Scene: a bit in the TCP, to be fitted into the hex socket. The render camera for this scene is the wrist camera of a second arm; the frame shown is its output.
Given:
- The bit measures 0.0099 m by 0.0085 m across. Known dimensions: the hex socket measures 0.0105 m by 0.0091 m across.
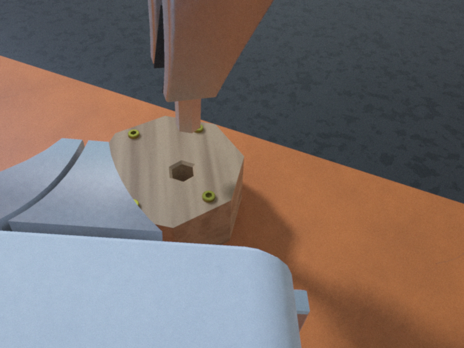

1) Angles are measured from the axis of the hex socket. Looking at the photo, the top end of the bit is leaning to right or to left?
right

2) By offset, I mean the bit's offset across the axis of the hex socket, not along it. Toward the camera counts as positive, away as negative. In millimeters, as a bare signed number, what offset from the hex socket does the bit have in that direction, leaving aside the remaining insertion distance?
-3.7

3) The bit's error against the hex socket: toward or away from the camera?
Away

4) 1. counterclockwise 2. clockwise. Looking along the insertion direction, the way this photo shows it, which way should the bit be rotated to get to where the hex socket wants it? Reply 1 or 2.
2

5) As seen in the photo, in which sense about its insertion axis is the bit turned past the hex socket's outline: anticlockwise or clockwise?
anticlockwise

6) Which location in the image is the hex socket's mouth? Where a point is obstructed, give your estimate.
[182, 170]

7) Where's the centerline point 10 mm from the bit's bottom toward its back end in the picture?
[187, 106]

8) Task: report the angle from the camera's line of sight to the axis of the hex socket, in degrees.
43 deg

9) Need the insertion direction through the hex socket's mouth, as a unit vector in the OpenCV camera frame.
[-0.02, 0.67, 0.74]

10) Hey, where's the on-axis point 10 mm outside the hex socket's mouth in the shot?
[180, 154]

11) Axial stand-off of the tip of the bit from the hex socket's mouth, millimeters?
21.4 mm

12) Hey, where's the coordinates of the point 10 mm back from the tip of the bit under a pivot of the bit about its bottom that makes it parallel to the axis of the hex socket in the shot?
[186, 105]

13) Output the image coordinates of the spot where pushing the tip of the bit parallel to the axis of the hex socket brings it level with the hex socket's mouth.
[191, 163]
